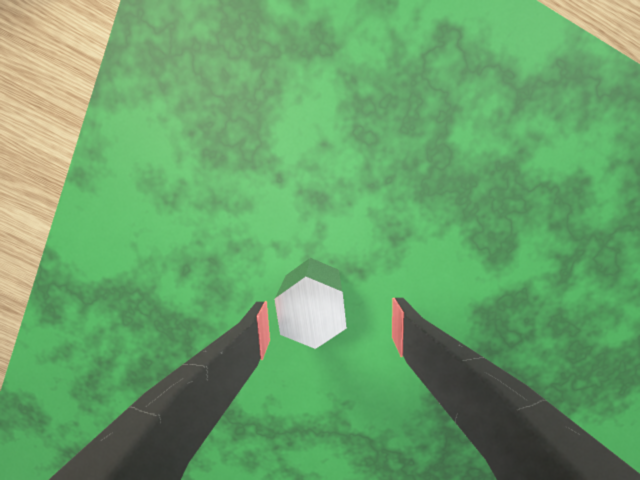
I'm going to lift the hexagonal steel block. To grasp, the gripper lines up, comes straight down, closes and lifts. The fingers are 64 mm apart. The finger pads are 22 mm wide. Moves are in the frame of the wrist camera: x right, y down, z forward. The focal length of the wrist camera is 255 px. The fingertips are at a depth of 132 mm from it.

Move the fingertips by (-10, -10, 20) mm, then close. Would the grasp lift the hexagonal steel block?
Yes.

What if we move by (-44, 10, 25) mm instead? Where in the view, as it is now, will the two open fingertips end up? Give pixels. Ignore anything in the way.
(204, 324) and (308, 321)

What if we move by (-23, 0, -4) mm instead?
(220, 323) and (347, 320)

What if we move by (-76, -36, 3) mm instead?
(126, 252) and (245, 248)

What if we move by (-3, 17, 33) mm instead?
(274, 331) and (373, 329)

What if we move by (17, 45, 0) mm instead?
(301, 407) and (425, 405)

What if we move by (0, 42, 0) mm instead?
(268, 400) and (392, 398)
